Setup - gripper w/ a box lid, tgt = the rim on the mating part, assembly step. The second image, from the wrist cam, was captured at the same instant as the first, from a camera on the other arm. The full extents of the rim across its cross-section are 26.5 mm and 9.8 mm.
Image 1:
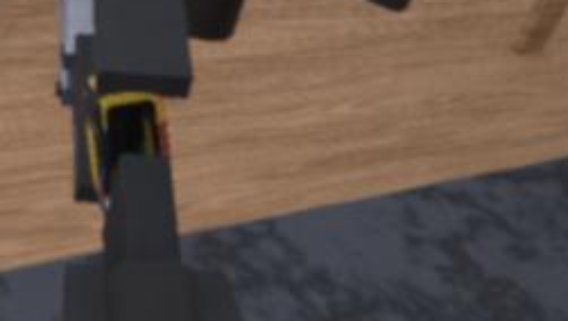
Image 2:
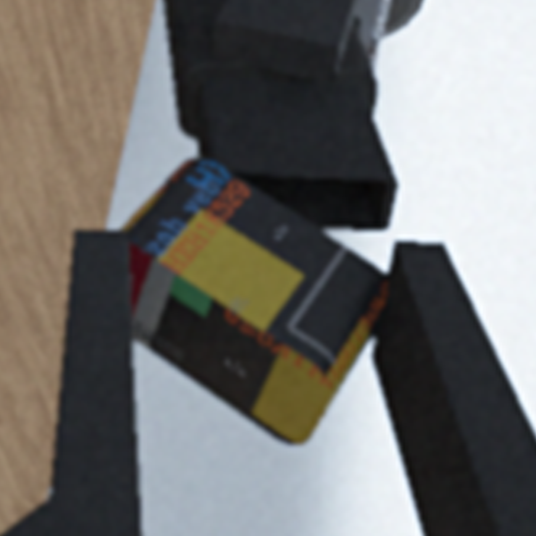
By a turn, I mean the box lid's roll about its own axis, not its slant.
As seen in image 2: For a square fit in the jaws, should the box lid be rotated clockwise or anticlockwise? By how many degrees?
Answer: 10 degrees anticlockwise
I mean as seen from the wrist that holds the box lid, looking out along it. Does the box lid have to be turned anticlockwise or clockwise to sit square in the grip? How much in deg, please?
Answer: 10 degrees anticlockwise
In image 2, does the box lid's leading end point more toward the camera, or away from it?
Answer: away
